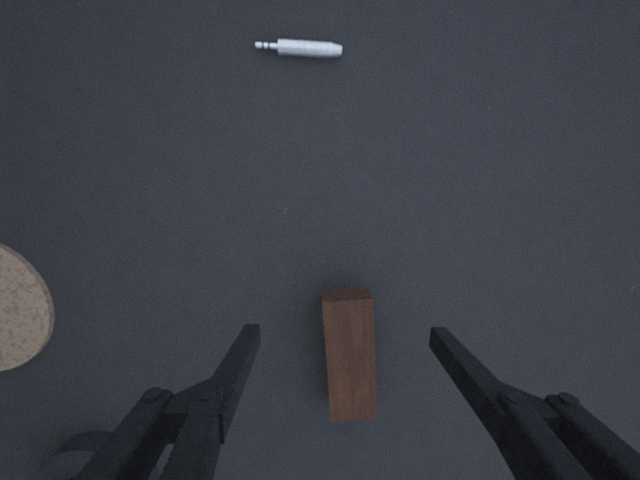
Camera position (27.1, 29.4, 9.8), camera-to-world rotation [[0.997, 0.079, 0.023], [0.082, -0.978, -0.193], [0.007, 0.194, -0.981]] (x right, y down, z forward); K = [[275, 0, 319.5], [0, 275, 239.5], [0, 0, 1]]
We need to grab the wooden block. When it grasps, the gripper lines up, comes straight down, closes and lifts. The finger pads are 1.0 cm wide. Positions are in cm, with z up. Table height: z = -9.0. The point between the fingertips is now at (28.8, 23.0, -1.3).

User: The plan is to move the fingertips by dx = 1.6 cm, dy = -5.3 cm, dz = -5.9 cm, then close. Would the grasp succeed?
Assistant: Yes

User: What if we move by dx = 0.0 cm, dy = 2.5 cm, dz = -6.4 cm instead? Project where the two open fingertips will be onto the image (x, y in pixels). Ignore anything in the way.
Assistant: (282, 247) and (396, 249)

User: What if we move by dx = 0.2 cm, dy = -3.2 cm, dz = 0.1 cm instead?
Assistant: (262, 399) and (424, 401)

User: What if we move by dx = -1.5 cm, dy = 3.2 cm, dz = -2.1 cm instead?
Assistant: (241, 249) and (393, 252)

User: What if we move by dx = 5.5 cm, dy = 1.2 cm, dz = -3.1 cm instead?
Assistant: (373, 292) and (509, 294)
